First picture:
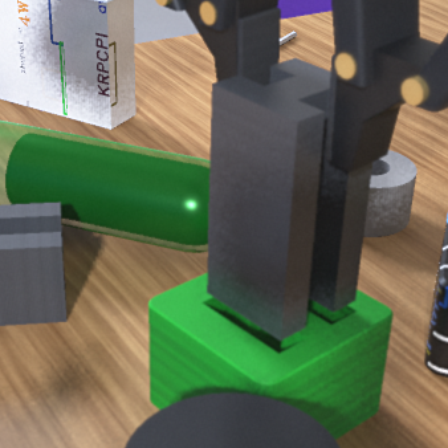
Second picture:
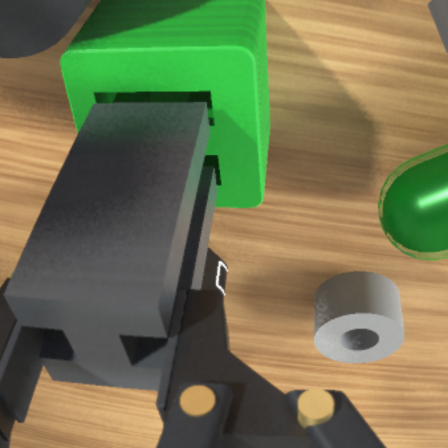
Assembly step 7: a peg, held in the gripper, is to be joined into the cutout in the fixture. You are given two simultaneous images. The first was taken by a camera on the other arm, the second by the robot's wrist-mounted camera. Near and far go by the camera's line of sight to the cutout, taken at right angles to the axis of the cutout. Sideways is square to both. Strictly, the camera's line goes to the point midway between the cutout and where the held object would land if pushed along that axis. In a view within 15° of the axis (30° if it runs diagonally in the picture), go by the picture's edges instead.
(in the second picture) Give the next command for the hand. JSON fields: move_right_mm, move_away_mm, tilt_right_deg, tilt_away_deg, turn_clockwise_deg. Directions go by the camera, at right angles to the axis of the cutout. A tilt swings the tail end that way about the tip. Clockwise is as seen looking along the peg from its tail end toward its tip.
{"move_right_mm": -0.2, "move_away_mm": -0.4, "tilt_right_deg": 0, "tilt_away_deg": 0, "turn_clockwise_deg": 0}

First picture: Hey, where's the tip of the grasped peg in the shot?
[281, 296]

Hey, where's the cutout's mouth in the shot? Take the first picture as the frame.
[279, 306]

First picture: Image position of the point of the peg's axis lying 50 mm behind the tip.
[296, 88]

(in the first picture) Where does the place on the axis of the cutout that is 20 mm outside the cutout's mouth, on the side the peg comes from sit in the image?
[284, 230]

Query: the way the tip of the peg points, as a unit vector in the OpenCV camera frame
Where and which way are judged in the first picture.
[-0.03, 0.84, 0.54]

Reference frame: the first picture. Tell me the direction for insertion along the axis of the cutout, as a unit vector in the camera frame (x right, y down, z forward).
[-0.03, 0.84, 0.54]

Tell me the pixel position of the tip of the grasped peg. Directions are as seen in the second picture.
[157, 149]

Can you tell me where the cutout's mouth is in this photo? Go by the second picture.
[159, 140]

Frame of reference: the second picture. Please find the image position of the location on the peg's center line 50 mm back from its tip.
[98, 348]

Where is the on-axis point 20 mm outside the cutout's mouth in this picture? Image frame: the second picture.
[139, 204]

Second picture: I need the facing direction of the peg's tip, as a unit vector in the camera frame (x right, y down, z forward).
[0.00, -0.60, 0.80]

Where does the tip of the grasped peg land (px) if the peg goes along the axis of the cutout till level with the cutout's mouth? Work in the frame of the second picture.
[159, 142]

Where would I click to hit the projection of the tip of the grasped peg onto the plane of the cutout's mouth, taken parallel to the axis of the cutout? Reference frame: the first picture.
[280, 306]
